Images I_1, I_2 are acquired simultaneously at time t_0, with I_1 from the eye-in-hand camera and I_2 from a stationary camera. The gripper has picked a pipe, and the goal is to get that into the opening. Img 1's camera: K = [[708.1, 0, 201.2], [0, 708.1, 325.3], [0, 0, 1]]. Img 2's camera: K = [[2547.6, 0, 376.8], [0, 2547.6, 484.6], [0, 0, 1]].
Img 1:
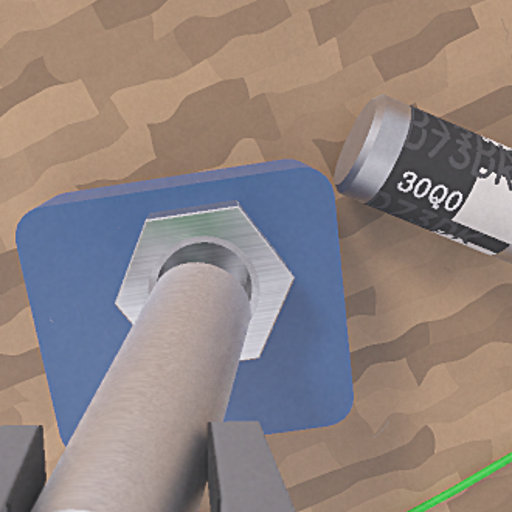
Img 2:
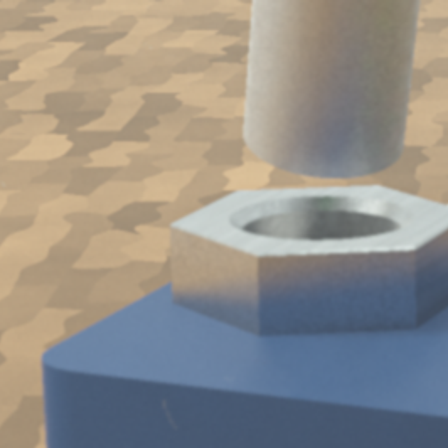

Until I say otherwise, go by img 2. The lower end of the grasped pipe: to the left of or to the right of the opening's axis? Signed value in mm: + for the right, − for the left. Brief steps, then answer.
Leading end at (323, 138), opening at (321, 217)
Gap along the axis ≈ 13.3 mm
Pushed straight in, it lands at (324, 219)
Its miss has a component of 3.5 px to the right
Scale that way ≈ 6.13 px/mm
Offset = 3.5 / 6.13 = 0.6 mm
=> 0.6
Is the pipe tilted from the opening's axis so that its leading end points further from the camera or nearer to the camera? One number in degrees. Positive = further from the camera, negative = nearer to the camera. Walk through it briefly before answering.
If it were straight, the pipe would be seen about 78° from end-on
It's seen about 62° from end-on
Its rear end leans 78 - 62 = 16° nearer to the camera, so its leading end points further from the camera
=> 16
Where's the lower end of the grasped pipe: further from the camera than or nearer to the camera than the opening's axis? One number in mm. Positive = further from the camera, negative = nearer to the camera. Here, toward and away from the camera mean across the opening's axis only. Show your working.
Img 2: leading end at (323, 138), opening at (321, 217)
Img 1: leading end at (200, 309), opening at (204, 291)
Let g be the gap along the axis, d the offset away from img 2's camera, and s the offset to the right in img 2
s ≈ 0.6 mm
In img 2 it looks 12.6 mm out along the axis: 0.97 g + 0.24 d = 12.6
In img 1 it looks -0.9 mm across the axis (right is positive): 0.84 d + 0.54 s = -0.9
Solving: g = 13.4 mm, d = -1.5 mm
=> -1.5
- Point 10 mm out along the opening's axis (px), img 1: (204, 300)
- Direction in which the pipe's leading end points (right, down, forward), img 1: [0.19, -0.50, 0.85]
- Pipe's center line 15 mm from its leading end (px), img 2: (331, 54)
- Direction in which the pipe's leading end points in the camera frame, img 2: [-0.09, 0.80, 0.59]
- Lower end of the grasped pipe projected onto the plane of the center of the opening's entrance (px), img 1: (200, 295)
